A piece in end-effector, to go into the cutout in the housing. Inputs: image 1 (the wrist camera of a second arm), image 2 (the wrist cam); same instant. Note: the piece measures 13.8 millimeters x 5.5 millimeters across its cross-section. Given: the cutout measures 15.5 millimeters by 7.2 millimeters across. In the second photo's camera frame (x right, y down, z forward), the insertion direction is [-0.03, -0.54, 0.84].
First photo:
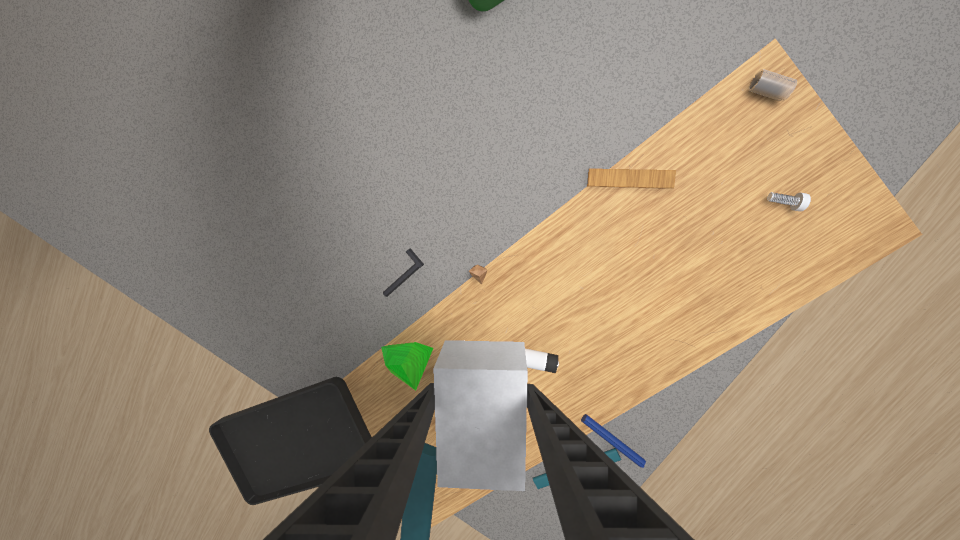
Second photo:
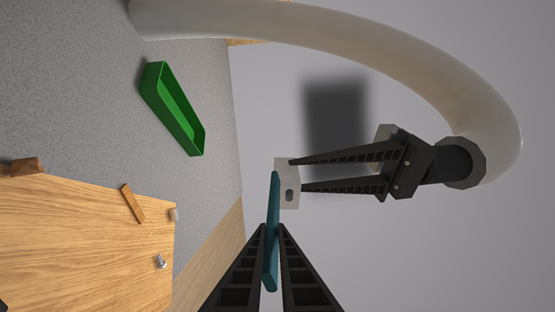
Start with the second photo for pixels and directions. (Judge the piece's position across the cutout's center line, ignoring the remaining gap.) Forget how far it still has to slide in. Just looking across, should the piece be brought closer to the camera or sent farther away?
farther away

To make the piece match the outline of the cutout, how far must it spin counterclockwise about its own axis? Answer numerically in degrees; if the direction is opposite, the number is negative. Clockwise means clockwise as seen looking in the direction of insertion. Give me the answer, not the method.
-17

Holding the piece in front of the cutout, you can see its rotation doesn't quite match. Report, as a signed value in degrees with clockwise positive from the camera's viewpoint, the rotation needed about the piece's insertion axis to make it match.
+17 degrees

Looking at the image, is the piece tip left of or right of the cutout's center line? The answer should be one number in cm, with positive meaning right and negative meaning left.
-1.07

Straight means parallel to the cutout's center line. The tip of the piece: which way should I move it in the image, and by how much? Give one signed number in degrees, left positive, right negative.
2°

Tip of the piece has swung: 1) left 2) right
2

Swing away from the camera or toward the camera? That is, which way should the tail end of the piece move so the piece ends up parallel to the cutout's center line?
away

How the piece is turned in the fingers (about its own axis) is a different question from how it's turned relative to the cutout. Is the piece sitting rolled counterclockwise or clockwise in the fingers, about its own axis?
counterclockwise
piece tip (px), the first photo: [423, 447]
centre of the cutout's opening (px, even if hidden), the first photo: [473, 469]
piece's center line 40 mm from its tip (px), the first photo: [416, 523]
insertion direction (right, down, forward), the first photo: [-0.01, -0.98, -0.20]
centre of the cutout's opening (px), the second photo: [289, 195]
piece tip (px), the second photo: [275, 177]
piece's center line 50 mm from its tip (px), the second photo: [273, 216]
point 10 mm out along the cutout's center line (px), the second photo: [290, 203]
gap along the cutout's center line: 0.11 cm
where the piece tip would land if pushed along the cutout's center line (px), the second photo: [275, 176]
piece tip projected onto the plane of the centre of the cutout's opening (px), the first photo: [423, 445]
